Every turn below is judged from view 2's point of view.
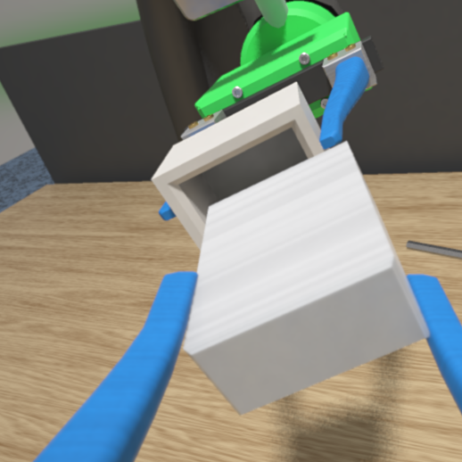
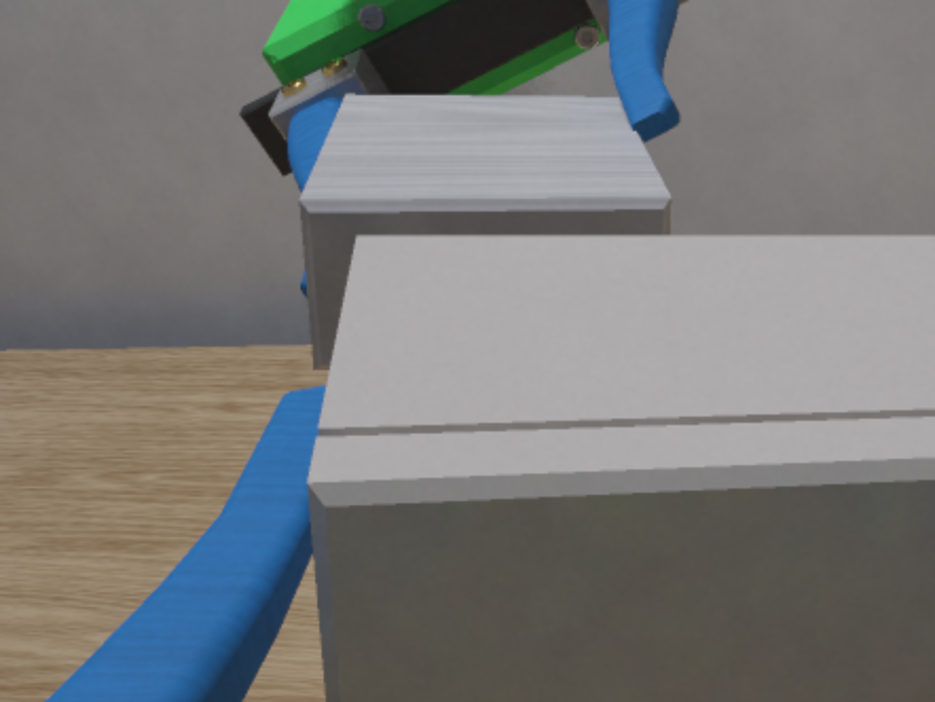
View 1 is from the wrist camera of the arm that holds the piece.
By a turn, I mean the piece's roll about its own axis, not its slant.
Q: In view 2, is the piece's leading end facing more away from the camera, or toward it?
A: toward

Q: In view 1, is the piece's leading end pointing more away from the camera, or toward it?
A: away

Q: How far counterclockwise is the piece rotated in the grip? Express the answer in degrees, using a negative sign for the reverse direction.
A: -28
